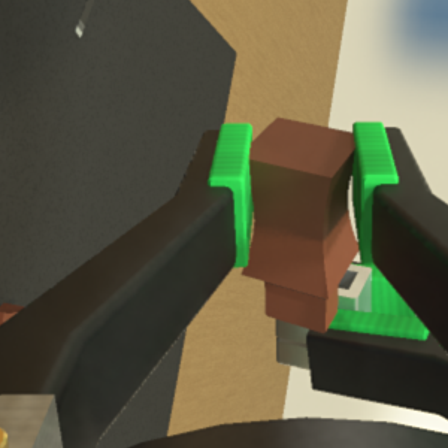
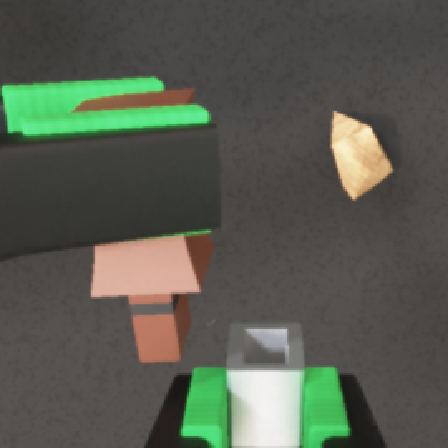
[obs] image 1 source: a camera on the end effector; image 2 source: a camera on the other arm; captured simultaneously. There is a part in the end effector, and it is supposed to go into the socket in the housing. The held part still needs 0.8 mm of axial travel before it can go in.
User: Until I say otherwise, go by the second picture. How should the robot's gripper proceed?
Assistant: Swing the part's back end 5° right and 3° to the far side, pivoting on its tip. Roll it 4° counterclockwise, as seen from its back end. Move the part 17.8 mm right. Then slide it straight in.
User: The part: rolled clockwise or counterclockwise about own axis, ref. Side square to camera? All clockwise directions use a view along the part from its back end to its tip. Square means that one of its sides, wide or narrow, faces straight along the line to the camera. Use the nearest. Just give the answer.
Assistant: Clockwise
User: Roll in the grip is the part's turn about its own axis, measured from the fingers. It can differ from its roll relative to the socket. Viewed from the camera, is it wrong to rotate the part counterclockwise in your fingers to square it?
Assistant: No
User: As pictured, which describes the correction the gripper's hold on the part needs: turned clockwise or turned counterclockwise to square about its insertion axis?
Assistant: It needs to be turned counterclockwise.
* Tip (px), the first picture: (301, 315)
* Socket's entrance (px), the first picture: (323, 275)
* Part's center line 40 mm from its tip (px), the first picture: (302, 155)
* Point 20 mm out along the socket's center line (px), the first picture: (323, 200)
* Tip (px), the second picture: (167, 343)
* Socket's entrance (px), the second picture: (265, 345)
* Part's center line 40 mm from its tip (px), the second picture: (131, 120)
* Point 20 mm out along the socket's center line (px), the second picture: (265, 240)
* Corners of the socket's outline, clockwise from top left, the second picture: (244, 328), (286, 328), (288, 363), (242, 363)
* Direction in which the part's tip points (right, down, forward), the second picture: [0.08, 0.86, 0.51]
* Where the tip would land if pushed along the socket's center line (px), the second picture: (167, 347)
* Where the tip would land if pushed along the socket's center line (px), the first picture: (301, 318)
